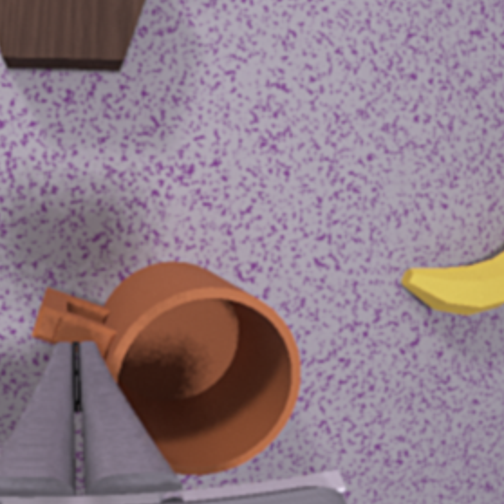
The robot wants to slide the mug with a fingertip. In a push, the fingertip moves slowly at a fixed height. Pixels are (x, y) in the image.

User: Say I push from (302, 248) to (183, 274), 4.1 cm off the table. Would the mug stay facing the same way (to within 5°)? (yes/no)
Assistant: no
